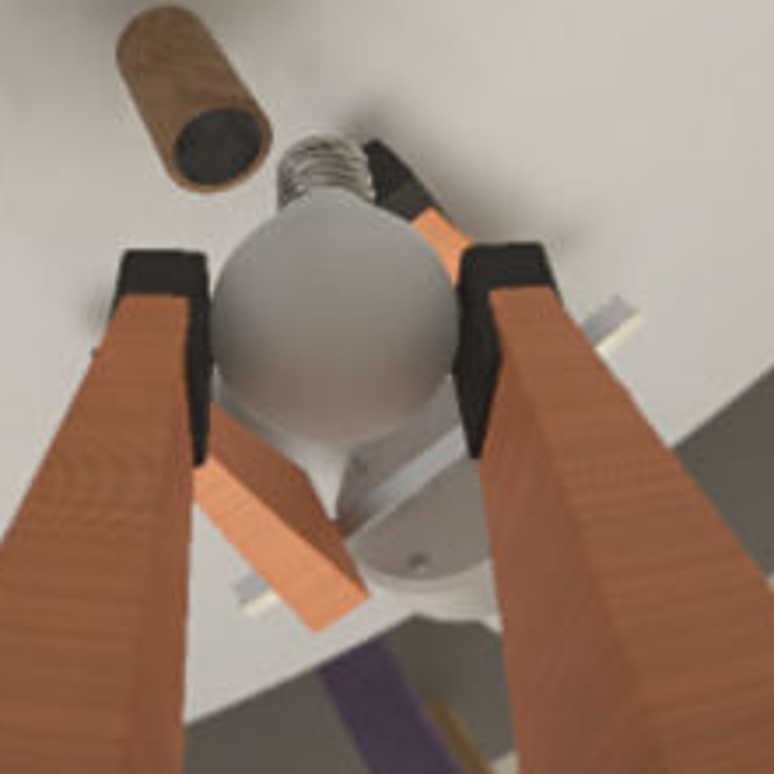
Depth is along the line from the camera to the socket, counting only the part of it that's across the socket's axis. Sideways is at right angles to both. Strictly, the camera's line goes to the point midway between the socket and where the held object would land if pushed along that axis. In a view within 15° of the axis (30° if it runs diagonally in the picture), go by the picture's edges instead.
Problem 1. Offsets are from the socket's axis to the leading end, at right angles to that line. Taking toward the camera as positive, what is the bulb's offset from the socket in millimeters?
-6 mm

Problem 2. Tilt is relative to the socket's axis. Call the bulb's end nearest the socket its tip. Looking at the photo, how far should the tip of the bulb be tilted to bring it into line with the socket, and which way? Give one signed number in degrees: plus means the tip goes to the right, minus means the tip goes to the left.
-18°

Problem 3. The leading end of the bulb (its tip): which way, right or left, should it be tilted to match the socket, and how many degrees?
Left, 18°

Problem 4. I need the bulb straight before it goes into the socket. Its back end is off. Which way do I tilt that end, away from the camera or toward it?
Away from the camera.

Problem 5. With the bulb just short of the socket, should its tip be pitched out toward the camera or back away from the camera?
Out toward the camera

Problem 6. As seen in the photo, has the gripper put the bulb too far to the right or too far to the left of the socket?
It has put it too far to the right.

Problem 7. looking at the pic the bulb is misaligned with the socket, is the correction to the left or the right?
to the left

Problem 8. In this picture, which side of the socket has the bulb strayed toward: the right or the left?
It has strayed toward the right.
